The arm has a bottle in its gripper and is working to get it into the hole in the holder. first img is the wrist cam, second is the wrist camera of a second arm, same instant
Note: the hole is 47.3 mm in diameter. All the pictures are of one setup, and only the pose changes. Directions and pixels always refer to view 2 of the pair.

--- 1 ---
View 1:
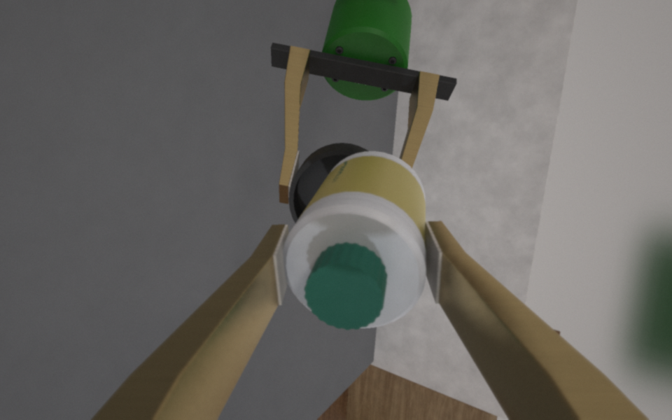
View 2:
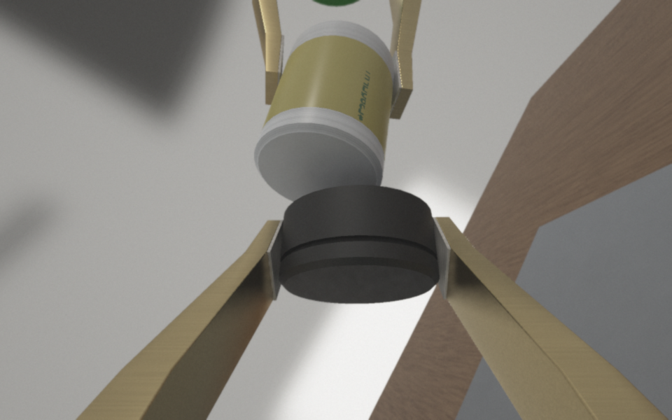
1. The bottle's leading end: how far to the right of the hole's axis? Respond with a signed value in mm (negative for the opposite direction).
-14.4
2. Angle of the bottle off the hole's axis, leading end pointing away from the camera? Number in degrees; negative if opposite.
-7.3
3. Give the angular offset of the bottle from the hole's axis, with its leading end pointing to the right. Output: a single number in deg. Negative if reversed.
-8.6
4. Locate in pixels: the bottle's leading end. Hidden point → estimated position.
(316, 175)
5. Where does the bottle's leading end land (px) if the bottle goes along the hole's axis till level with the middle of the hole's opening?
(315, 211)

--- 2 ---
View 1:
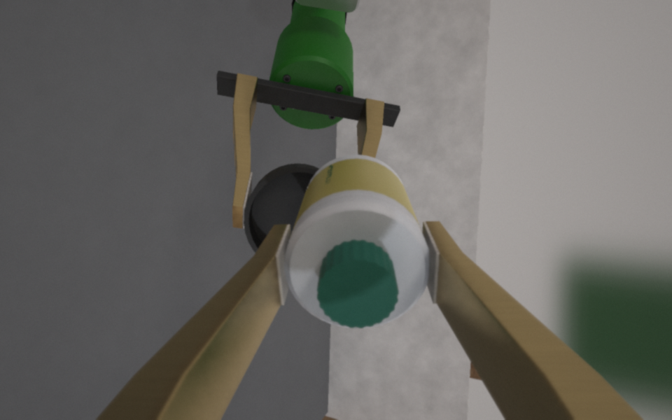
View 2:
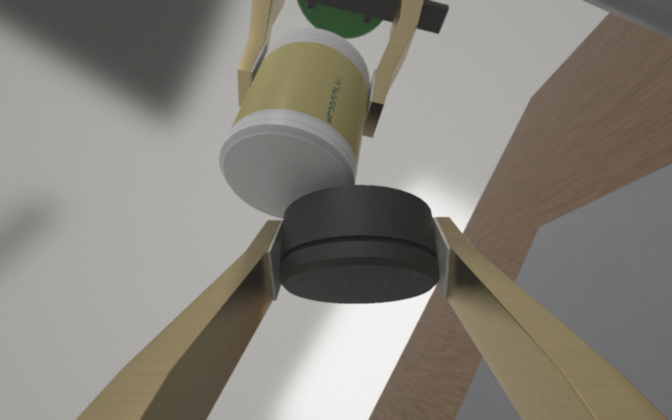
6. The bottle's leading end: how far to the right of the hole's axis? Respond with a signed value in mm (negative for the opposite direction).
-24.9
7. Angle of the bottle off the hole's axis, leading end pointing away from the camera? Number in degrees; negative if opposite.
-11.3
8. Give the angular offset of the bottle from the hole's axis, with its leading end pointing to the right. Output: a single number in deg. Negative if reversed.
-8.4
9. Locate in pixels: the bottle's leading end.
(285, 183)
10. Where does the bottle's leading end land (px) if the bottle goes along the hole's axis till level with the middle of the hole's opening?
(284, 204)

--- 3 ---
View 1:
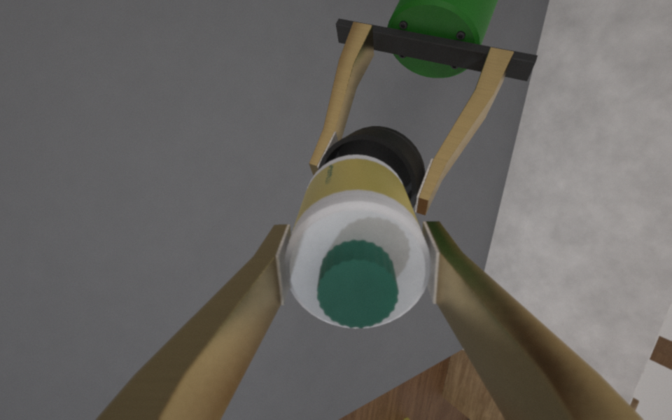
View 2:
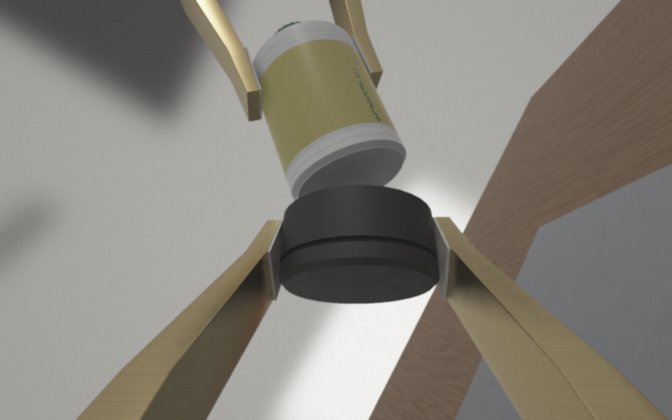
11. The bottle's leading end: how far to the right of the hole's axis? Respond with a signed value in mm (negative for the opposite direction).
-1.7
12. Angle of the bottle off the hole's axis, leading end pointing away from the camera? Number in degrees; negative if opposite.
5.1
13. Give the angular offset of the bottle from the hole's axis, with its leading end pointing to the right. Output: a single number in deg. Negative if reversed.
19.7
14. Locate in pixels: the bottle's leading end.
(351, 181)
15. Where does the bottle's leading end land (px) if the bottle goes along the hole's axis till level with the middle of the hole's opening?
(352, 223)

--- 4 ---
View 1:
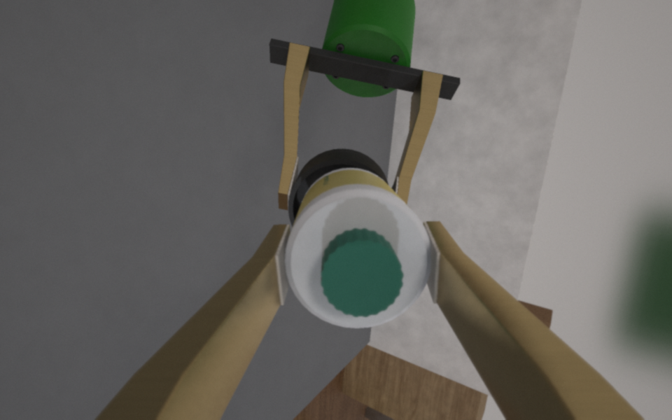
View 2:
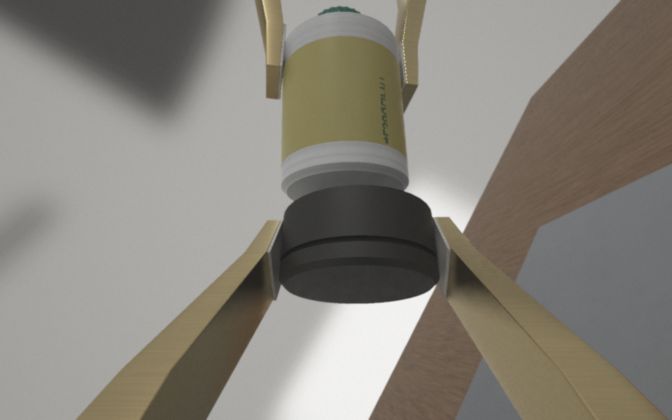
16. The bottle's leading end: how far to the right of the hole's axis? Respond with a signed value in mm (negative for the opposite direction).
-4.2
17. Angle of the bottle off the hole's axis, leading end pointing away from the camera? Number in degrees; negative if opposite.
9.7
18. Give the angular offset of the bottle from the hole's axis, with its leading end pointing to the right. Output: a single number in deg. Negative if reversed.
1.3
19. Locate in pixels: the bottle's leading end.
(345, 192)
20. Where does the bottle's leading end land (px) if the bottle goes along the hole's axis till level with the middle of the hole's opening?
(345, 219)
